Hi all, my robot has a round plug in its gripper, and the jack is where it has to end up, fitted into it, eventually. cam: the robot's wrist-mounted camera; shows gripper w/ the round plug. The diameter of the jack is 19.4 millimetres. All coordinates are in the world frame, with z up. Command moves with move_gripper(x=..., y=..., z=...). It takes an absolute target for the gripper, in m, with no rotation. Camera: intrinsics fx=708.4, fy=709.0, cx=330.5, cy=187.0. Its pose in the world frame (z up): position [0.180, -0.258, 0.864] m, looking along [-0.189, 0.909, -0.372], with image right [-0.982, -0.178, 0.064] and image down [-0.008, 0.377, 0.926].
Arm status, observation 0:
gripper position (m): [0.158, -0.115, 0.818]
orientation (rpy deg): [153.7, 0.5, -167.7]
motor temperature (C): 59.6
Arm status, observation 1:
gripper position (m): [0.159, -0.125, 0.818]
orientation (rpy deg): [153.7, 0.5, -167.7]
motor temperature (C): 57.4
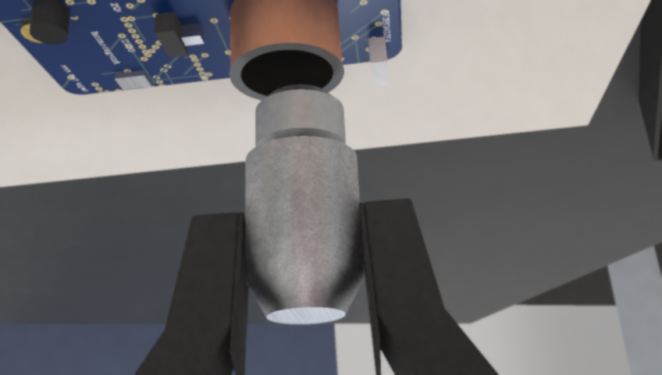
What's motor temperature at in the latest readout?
57.4 C
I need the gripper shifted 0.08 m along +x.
move_gripper(x=0.239, y=-0.125, z=0.818)
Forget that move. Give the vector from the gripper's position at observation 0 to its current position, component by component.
[0.001, -0.010, 0.000]
